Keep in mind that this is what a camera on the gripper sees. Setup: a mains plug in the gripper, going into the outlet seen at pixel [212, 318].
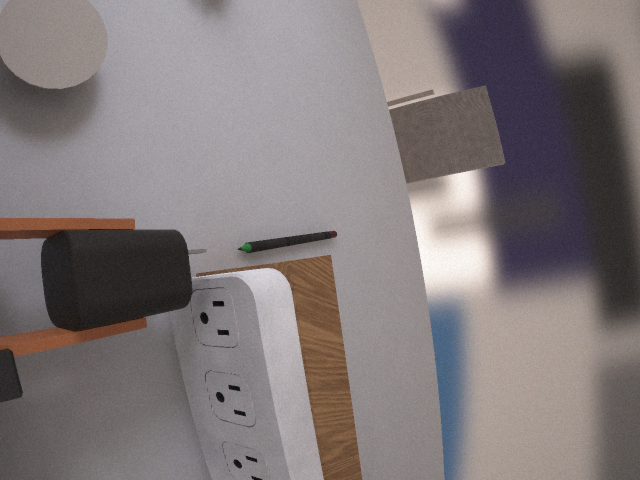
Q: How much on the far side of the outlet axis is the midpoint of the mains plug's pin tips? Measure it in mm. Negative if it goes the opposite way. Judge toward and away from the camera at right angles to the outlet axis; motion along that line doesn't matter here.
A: 1.7

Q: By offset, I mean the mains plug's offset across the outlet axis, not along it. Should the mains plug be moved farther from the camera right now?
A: No

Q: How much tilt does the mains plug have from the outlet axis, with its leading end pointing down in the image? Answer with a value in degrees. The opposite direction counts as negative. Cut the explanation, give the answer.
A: 0

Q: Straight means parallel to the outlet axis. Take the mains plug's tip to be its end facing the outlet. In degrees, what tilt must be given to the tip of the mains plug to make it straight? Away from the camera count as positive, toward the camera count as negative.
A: -2°

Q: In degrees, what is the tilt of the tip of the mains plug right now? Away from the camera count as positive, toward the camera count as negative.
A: +2°

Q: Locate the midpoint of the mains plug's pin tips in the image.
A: [196, 266]

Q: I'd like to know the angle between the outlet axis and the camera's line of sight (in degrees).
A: 49

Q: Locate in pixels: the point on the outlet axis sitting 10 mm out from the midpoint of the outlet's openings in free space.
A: [195, 322]

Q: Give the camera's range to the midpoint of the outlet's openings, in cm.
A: 15.4 cm

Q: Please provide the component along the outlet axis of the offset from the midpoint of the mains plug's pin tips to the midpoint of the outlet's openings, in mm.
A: 2.1

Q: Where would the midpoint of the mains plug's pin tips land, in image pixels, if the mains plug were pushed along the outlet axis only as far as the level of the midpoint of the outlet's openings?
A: [199, 266]

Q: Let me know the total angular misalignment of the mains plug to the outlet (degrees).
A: 2
